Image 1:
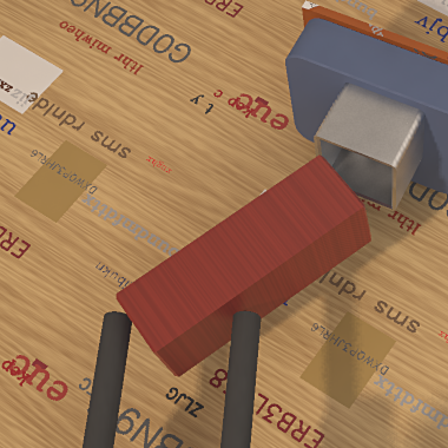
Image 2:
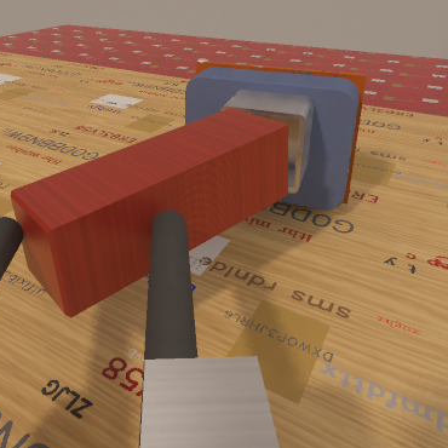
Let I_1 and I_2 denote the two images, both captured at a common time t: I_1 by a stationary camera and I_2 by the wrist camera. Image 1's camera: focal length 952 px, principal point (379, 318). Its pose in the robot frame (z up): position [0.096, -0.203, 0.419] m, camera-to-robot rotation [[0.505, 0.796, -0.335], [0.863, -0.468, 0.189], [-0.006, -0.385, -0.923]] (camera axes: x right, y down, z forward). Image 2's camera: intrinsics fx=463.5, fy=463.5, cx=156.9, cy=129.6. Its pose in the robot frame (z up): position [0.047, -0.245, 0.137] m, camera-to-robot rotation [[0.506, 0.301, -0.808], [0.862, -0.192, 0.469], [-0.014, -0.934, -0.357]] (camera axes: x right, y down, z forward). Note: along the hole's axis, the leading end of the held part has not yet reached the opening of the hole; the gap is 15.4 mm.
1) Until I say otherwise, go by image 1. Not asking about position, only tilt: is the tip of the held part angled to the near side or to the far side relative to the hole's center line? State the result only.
near side
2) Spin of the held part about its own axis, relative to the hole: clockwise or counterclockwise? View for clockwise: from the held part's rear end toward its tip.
counterclockwise
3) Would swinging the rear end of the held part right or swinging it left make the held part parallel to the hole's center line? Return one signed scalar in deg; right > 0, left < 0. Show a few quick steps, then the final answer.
Tip at (347, 197)
50 mm back along its center line: (253, 262)
If it were straight, that would be at (296, 292)
The difference has a component of 52.4 px left
At about 2.38 px/mm, that's 52.4 / 2.38 = 22.0 mm
Its rear end leans asin(22.0 / 50) = 26° that way, so its tip points right
Answer: 26
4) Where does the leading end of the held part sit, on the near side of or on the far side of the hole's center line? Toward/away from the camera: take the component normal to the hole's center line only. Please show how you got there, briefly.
Image 1: tip at (347, 197), hole at (355, 174)
Image 2: tip at (260, 149), hole at (259, 149)
Let g be the gap along the axis, d the offset away from image 1's camera, and s the offset to the right in image 1
s ≈ 1.6 mm
In image 1 it looks 10.2 mm out along the axis: 0.89 g + 0.46 d = 10.2
In image 2 it looks -0.4 mm out along the axis: 0.43 g + 0.89 d - 0.15 s = -0.4
Solving: g = 15.4 mm, d = -7.6 mm
Answer: near side
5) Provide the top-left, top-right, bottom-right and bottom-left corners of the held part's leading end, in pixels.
(323, 156), (364, 204), (371, 236), (332, 190)
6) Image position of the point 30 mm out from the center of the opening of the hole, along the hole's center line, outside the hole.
(326, 228)
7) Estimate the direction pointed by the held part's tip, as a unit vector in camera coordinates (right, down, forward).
[0.80, -0.58, 0.15]
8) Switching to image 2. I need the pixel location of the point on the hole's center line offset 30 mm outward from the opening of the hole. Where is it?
(242, 175)
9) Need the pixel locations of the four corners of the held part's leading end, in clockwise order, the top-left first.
(234, 110), (288, 125), (287, 190), (236, 169)
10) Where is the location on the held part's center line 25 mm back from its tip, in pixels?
(218, 168)
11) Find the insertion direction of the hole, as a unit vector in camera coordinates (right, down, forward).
[0.42, -0.33, 0.85]
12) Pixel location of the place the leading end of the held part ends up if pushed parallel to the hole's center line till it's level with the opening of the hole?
(267, 137)
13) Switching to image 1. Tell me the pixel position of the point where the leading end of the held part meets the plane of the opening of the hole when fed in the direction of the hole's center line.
(362, 169)
